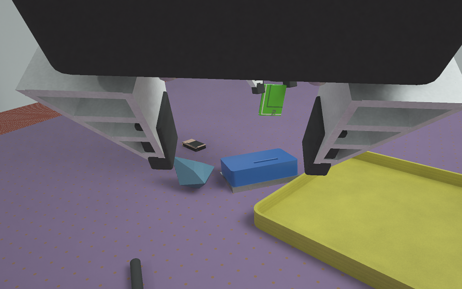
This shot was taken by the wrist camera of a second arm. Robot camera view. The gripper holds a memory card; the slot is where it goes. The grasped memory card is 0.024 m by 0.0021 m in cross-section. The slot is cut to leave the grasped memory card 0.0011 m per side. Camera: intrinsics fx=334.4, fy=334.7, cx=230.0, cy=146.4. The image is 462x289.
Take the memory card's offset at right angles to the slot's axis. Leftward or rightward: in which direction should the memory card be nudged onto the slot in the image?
Leftward
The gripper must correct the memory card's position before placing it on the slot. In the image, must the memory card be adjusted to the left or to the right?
To the left
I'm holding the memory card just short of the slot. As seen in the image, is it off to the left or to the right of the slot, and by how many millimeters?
To the right, 6.3 mm
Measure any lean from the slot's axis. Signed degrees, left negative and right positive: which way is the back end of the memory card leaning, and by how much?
+12°
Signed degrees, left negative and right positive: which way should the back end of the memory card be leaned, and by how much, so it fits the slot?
-12°
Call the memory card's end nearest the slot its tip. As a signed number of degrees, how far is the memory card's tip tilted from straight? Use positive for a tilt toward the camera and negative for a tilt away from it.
-7°
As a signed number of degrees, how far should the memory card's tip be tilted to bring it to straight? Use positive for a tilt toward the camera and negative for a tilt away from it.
+7°
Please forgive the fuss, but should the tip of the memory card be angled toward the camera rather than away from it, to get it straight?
Yes
